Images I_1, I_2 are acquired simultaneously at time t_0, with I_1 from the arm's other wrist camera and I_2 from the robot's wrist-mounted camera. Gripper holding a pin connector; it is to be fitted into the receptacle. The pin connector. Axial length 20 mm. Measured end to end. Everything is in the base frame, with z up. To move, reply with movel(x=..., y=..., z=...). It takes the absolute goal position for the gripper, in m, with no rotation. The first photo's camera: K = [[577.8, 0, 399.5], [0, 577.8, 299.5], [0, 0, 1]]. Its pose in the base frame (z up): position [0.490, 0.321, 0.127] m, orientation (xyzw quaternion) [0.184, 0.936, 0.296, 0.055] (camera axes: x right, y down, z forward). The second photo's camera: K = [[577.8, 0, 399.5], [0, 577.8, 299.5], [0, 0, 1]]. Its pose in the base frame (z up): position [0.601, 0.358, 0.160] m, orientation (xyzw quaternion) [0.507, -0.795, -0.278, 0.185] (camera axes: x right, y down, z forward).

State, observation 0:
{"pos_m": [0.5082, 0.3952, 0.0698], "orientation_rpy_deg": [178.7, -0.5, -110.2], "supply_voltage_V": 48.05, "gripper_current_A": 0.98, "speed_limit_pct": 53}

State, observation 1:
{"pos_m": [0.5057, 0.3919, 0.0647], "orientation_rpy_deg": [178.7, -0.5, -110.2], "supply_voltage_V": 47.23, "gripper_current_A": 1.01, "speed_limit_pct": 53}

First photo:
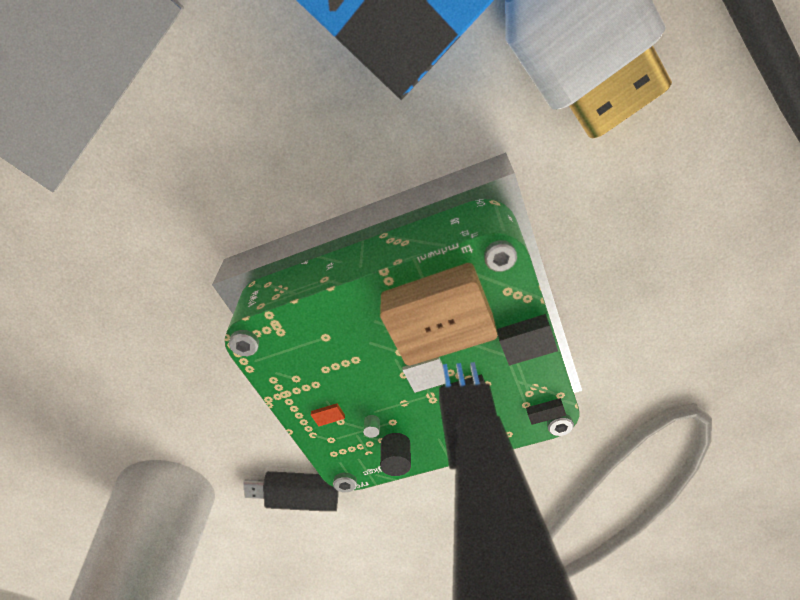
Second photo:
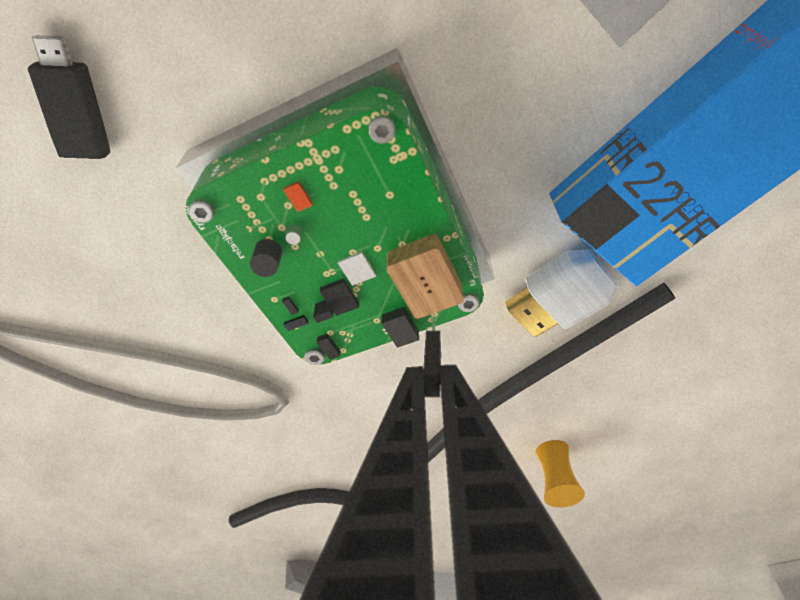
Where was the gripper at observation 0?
[0.5082, 0.3952, 0.0698]
